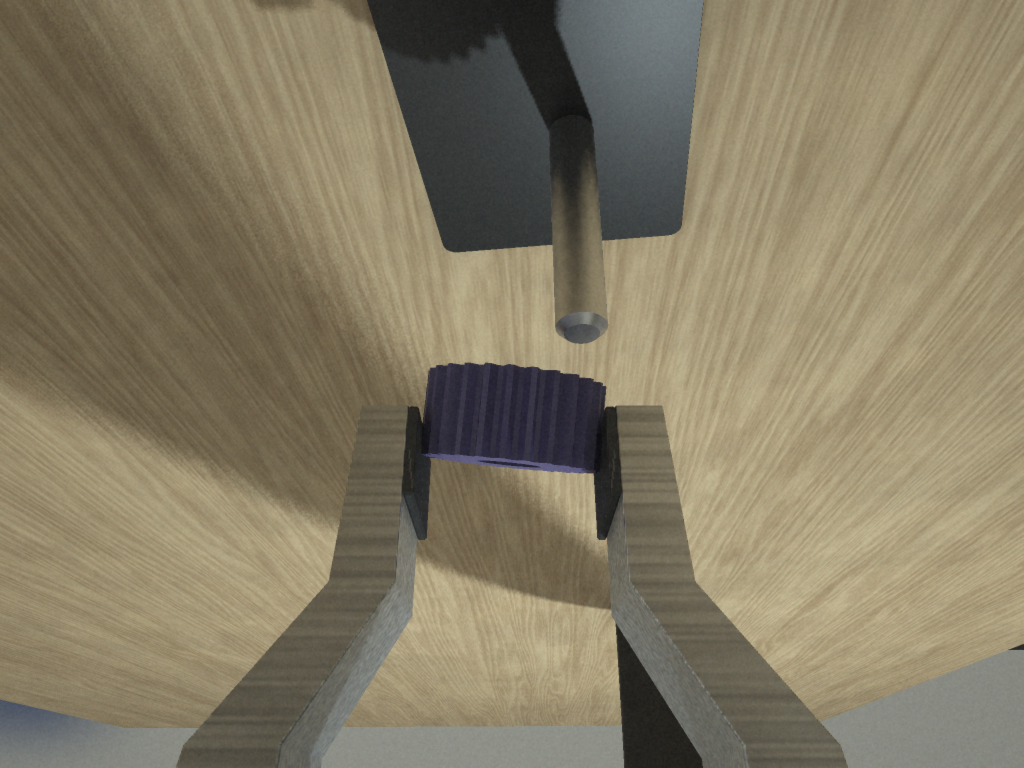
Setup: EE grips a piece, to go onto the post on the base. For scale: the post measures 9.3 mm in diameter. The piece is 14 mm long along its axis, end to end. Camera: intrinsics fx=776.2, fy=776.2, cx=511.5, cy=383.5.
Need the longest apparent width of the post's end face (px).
36

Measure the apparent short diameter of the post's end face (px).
20

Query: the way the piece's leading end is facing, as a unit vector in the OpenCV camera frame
[0.10, -0.98, 0.15]

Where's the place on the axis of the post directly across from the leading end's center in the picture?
(584, 373)

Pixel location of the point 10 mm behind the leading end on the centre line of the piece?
(511, 437)

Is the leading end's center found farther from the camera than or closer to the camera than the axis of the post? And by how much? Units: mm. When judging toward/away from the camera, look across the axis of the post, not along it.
1.9 mm farther

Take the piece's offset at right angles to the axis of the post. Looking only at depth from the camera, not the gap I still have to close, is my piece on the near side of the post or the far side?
It's on the far side.

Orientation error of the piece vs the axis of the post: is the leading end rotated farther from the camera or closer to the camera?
closer

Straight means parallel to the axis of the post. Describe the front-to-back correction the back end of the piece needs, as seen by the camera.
Leaning toward the camera

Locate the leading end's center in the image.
(517, 380)

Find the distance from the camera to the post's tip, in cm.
13.7 cm

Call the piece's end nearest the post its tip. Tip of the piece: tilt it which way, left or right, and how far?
7° to the left

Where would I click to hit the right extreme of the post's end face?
(600, 333)

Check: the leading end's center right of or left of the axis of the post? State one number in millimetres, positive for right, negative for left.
-11.5

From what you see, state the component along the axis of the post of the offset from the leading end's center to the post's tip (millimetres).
7.9

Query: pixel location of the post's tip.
(582, 334)

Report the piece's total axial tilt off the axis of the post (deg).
22
